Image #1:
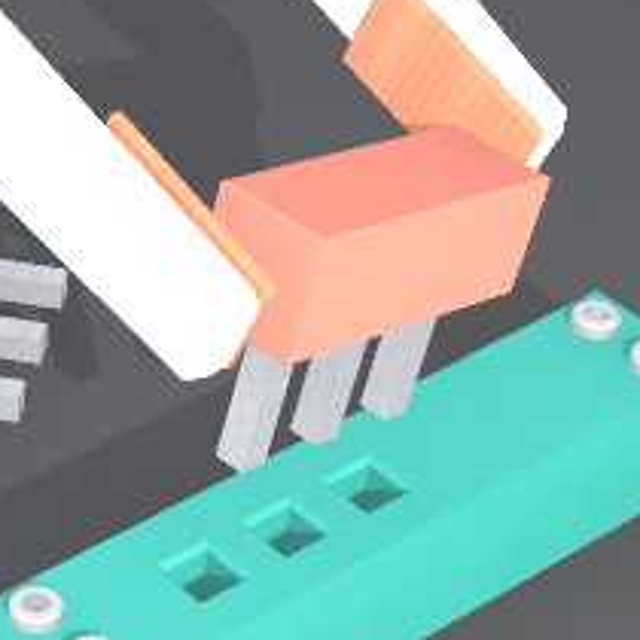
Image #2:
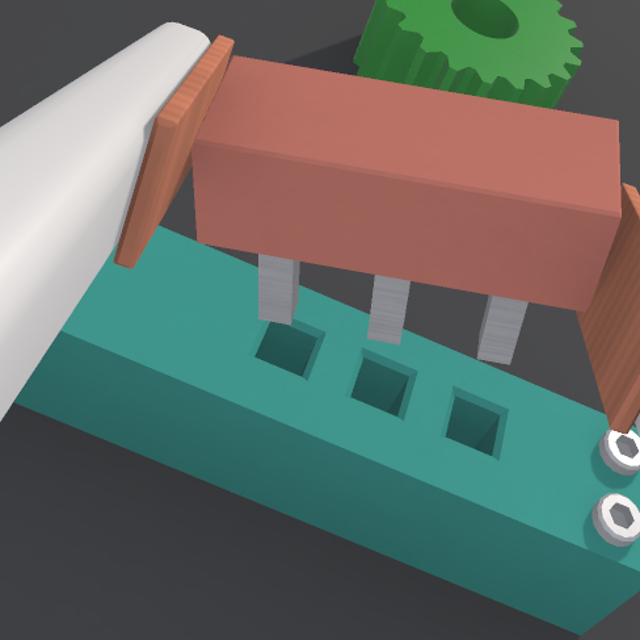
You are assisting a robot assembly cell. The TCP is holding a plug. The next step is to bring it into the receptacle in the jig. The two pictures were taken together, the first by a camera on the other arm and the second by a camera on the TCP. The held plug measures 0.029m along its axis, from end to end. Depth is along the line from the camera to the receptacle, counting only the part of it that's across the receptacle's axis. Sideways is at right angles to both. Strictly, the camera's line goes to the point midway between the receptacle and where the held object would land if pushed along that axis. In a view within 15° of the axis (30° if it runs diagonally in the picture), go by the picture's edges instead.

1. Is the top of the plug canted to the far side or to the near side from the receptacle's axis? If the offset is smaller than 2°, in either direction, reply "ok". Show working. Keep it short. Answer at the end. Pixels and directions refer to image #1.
If it were straight, the plug would be seen about 52° from end-on
It's seen about 63° from end-on
Its top leans 63 - 52 = 11° to the far side, so its leading end points to the near side
Answer: Far side
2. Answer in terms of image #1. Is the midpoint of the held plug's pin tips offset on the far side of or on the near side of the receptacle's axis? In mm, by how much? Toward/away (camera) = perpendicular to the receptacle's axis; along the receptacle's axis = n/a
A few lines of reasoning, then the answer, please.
Image #1: leading end at (313, 433), receptacle at (288, 526)
Image #2: leading end at (386, 329), receptacle at (382, 383)
Let g be the gap along the axis, d the offset away from image #1's camera, and s the offset to the right in image #1
s ≈ 1.3 mm
In image #1 it looks 9.9 mm out along the axis: 0.77 g + 0.64 d = 9.9
In image #2 it looks 5.2 mm out along the axis: 0.59 g - 0.65 d + 0.48 s = 5.2
Solving: g = 10.7 mm, d = 2.6 mm
Answer: Far side, 2.6 mm
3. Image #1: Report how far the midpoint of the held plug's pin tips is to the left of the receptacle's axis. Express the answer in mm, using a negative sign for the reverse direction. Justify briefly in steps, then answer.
Leading end at (313, 433), receptacle at (288, 526)
Gap along the axis ≈ 10.7 mm
Pushed straight in, it lands at (302, 511)
Its miss has a component of 12.2 px right
Scale that way ≈ 9.25 px/mm
Offset = 12.2 / 9.25 = 1.3 mm
Answer: -1.3
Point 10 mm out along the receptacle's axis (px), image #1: (297, 453)
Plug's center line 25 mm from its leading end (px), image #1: (382, 212)
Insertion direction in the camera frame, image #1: [-0.03, 0.65, 0.76]
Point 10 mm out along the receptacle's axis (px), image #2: (410, 336)
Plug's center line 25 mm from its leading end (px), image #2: (410, 159)
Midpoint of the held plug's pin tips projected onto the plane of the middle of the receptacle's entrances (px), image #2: (357, 379)
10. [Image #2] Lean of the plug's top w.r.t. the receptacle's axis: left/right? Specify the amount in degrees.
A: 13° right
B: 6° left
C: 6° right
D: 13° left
D
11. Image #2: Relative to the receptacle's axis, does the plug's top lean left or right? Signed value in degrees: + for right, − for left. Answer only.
-13
